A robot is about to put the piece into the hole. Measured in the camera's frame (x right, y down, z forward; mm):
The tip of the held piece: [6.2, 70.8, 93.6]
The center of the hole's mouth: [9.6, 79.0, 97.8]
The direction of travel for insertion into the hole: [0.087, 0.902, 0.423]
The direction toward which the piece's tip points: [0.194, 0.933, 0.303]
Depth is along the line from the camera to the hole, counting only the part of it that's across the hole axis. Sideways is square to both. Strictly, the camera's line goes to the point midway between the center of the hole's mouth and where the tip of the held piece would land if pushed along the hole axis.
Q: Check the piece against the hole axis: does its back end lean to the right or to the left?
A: Left

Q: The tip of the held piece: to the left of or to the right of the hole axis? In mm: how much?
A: Left, 2.6 mm

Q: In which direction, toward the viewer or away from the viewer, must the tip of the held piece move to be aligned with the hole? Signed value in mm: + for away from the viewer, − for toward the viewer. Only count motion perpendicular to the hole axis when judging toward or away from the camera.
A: 0.3

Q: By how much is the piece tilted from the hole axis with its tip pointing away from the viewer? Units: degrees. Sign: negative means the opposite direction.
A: -7.2
